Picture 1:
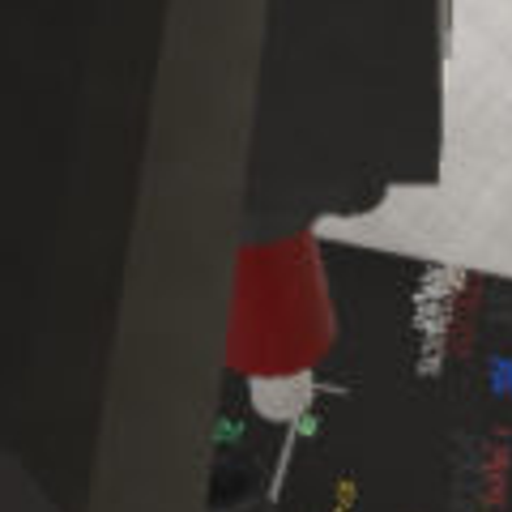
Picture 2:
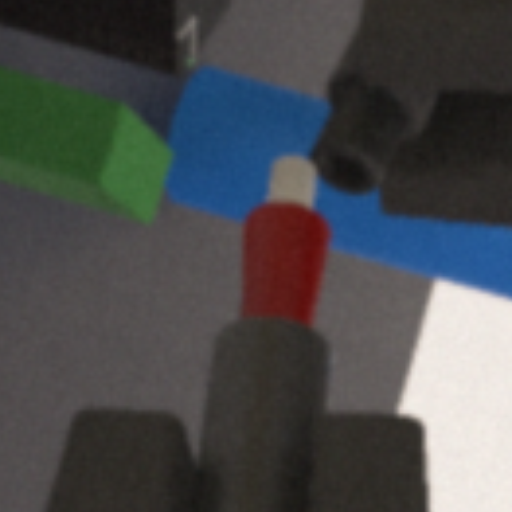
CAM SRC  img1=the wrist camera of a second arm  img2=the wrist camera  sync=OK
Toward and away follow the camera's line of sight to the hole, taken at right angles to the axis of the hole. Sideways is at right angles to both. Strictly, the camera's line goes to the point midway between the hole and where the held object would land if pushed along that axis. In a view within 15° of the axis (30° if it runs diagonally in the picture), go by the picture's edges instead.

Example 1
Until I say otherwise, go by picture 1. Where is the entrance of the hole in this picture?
(214, 479)
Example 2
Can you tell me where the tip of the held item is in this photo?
(282, 397)
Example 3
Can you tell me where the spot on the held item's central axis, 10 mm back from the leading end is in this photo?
(269, 303)
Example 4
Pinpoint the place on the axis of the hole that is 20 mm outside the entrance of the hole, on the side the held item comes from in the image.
(175, 228)
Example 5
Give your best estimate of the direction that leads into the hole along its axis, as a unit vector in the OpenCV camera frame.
[-0.01, 0.72, 0.70]
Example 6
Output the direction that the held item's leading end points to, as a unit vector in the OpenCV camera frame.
[-0.04, 0.49, 0.87]
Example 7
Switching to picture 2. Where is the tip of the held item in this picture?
(294, 170)
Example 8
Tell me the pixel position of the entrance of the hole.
(343, 171)
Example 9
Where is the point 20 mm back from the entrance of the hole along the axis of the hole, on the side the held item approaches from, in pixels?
(267, 329)
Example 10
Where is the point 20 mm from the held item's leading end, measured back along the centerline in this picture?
(275, 339)
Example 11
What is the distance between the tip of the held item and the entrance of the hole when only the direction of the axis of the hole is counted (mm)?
5.3
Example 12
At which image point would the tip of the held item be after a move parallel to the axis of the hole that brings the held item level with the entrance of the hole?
(314, 130)
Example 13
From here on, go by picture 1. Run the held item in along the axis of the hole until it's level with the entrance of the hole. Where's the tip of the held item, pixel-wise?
(289, 457)
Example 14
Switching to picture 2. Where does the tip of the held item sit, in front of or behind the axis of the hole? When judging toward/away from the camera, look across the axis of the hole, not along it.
in front
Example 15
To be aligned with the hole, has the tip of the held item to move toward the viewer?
no
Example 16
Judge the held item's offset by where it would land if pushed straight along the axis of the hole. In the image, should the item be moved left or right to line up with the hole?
Right
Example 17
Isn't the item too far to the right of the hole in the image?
No
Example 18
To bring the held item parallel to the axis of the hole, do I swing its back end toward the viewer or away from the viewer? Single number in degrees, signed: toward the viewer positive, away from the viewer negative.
-8
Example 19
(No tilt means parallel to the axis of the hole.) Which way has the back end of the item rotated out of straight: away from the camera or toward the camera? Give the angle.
Toward the camera, 8°
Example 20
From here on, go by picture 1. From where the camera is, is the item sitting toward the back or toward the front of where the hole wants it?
back
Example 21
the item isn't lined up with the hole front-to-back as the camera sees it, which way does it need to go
forward, toward the camera
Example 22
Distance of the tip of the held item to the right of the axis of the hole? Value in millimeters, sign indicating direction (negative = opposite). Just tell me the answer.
5.3
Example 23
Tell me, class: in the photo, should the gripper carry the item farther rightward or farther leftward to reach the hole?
It should carry it farther leftward.
